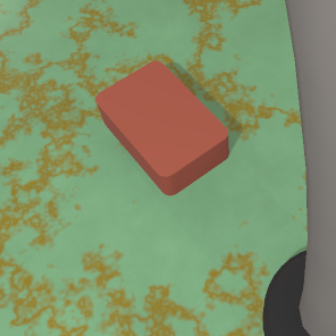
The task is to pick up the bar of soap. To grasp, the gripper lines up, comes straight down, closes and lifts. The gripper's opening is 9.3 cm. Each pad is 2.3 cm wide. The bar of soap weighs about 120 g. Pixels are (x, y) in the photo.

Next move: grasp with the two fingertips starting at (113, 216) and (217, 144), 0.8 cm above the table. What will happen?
A finger hits the bar of soap on the way in.
